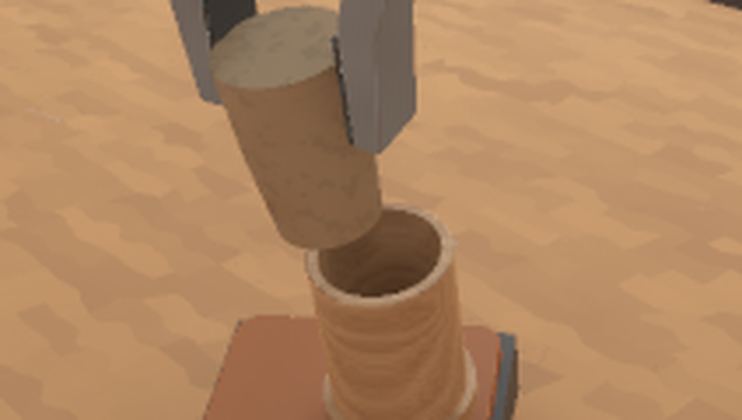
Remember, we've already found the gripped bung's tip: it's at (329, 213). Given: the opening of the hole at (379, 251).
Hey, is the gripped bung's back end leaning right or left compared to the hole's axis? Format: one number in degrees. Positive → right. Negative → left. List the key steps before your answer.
Tip at (329, 213)
30 mm back along its center line: (294, 90)
If it were straight, that would be at (308, 94)
The difference has a component of 13.4 px left
At about 5.5 px/mm, that's 13.4 / 5.5 = 2.4 mm
Its back end leans asin(2.4 / 30) = 5° that way, so its tip points right
So: -5
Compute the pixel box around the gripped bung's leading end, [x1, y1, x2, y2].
[277, 179, 382, 249]
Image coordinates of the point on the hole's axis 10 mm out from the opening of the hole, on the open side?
(374, 216)
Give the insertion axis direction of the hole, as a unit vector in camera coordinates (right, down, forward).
[0.03, 0.77, 0.63]
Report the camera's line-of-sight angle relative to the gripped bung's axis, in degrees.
52°
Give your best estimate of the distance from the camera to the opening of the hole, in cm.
28.5 cm
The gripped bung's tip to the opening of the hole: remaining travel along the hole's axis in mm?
13.4 mm
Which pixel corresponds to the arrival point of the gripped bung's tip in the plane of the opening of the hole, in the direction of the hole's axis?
(338, 261)
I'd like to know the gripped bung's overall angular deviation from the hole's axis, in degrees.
6°
